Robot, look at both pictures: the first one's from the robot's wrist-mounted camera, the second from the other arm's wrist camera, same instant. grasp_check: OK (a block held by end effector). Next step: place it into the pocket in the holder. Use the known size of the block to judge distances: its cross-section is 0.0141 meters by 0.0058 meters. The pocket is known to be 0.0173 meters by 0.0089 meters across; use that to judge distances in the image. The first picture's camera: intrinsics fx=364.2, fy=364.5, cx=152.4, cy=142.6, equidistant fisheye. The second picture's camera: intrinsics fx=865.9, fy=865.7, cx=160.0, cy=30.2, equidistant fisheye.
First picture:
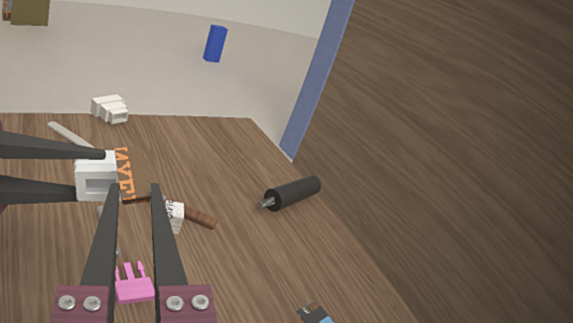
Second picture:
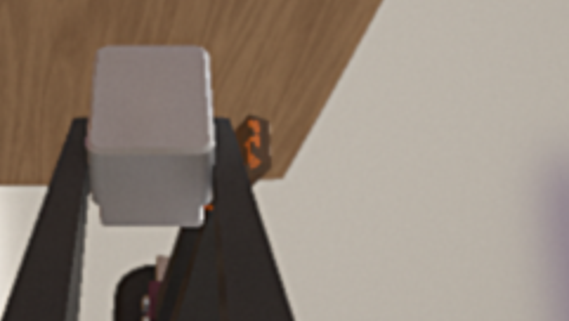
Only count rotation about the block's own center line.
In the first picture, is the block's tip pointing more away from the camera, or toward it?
Away
